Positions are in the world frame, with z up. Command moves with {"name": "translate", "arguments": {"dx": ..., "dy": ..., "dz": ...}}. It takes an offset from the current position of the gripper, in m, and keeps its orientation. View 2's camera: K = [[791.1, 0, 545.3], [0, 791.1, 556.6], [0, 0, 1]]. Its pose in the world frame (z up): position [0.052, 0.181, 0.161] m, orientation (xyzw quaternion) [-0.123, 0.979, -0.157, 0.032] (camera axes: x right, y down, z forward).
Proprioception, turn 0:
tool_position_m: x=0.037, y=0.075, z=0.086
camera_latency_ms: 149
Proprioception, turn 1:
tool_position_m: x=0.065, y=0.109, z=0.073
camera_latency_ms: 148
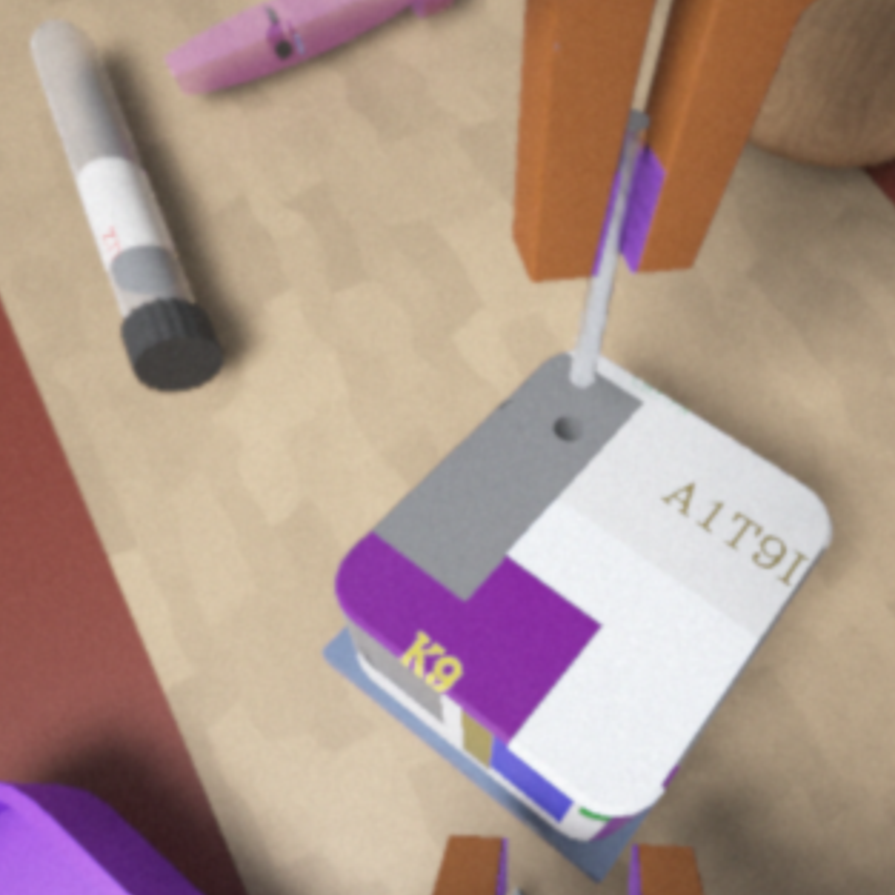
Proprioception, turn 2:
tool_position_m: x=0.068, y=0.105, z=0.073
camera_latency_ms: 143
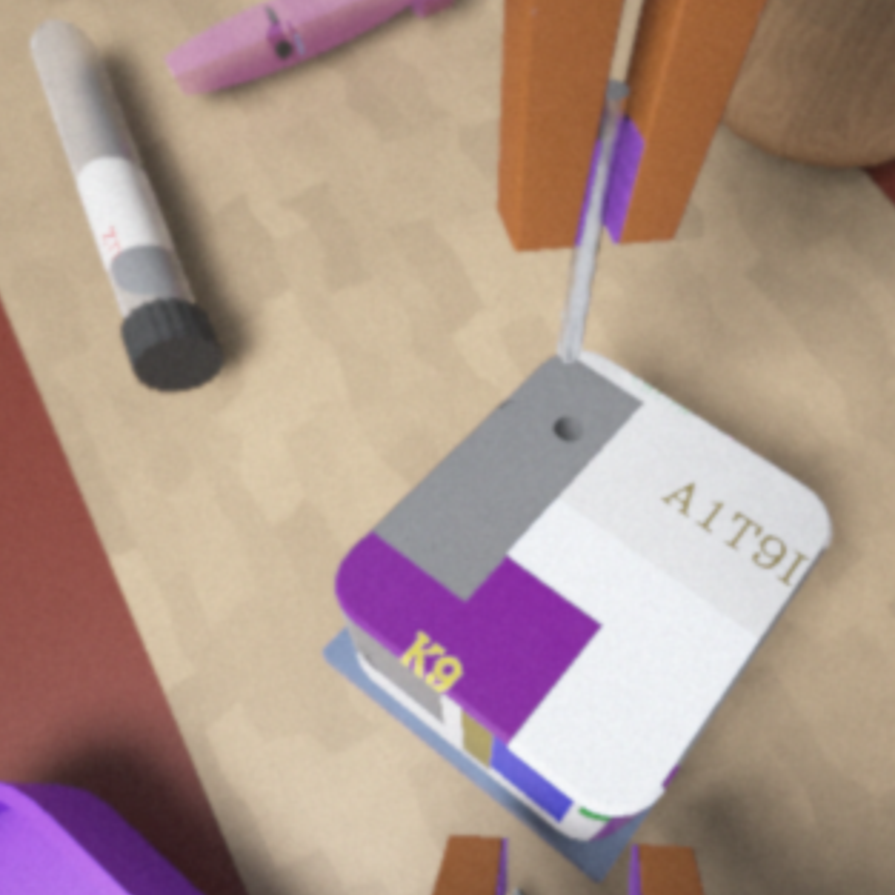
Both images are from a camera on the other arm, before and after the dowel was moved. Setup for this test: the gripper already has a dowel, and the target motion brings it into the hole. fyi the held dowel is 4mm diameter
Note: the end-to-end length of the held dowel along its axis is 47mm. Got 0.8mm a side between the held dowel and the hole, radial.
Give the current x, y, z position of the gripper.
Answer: x=0.068, y=0.105, z=0.073
